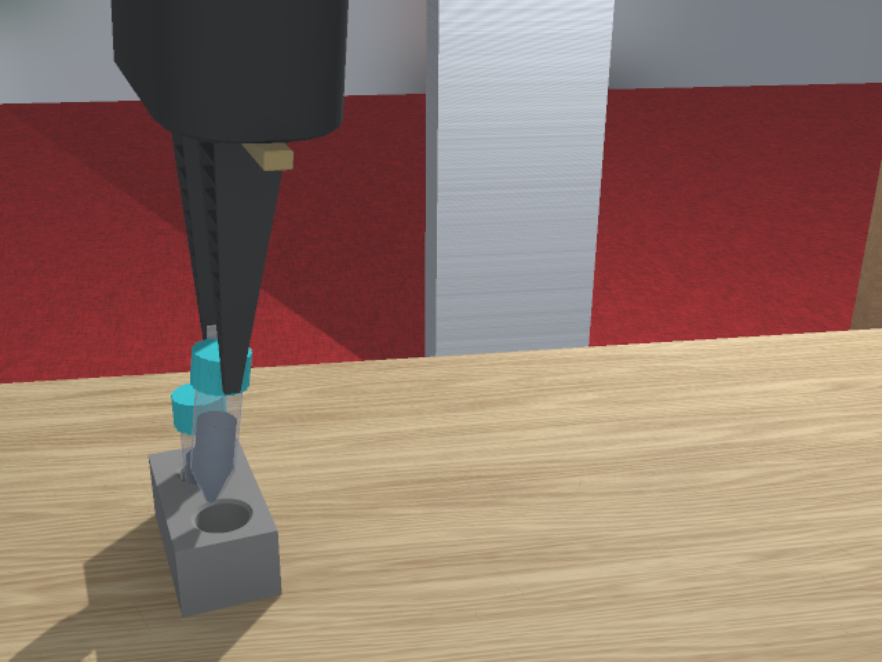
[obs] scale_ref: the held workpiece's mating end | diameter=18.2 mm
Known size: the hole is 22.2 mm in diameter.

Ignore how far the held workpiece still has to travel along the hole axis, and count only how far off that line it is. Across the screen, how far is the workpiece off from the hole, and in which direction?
4.0 mm to the left
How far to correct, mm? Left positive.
-4.0 mm
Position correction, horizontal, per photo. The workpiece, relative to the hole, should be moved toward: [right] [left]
Right
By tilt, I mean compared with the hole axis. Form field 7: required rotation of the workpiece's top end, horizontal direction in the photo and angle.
Left, 8°
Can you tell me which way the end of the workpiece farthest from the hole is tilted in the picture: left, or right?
Right
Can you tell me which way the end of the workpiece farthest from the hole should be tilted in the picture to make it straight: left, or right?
Left
